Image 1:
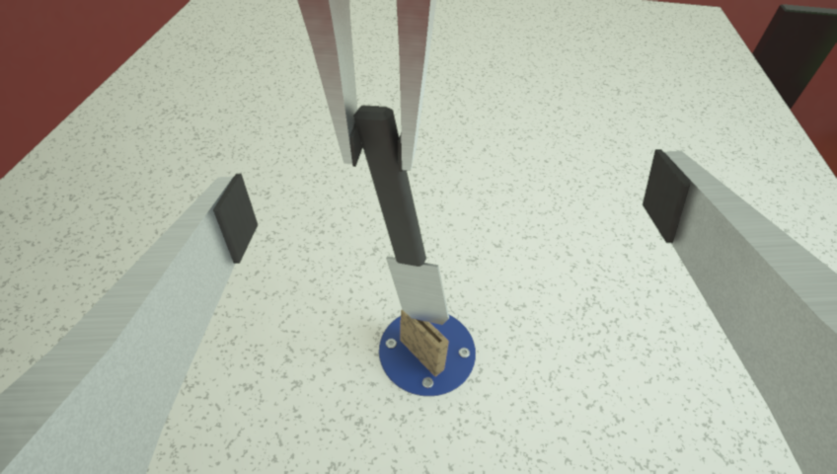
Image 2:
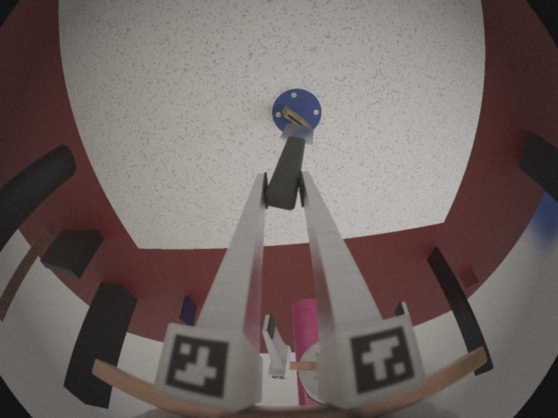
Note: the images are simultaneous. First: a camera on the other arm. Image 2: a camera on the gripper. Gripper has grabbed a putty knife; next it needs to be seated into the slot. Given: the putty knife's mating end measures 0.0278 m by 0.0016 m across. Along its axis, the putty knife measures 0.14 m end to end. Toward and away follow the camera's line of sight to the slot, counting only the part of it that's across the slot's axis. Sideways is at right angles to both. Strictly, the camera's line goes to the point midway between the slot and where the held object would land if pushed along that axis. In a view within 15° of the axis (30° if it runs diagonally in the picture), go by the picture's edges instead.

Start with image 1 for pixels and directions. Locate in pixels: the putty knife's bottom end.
(427, 321)
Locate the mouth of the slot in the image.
(424, 325)
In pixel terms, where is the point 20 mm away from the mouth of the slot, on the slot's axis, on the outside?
(425, 305)
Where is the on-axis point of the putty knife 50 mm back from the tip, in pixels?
(412, 264)
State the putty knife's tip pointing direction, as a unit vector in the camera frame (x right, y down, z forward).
[0.16, 0.69, 0.71]
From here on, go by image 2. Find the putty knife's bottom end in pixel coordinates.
(300, 125)
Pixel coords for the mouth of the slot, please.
(298, 122)
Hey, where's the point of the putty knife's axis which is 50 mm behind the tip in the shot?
(296, 140)
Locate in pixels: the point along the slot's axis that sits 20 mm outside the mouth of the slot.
(300, 127)
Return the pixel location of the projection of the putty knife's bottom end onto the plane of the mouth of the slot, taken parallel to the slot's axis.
(299, 123)
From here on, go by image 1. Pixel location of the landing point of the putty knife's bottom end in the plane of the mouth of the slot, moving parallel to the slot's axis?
(426, 327)
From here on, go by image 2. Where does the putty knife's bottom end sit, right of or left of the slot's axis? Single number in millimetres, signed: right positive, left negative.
0.8
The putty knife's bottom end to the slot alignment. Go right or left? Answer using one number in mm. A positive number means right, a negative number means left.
-0.8
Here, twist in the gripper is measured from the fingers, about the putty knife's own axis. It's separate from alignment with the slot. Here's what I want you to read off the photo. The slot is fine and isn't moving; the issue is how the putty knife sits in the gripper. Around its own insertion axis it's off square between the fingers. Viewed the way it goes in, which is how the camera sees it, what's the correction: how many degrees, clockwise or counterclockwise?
11.5 degrees counterclockwise
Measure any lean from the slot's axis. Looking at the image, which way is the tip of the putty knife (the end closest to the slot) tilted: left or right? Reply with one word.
right
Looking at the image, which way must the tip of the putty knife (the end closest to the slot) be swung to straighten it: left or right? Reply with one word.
left
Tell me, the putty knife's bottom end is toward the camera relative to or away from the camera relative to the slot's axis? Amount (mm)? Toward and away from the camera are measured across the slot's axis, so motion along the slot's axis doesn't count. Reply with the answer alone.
Away, 1.9 mm
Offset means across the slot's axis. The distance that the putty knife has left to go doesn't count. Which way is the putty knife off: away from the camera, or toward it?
away
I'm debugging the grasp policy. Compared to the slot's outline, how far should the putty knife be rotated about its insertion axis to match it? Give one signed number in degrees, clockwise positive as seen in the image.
28.6°
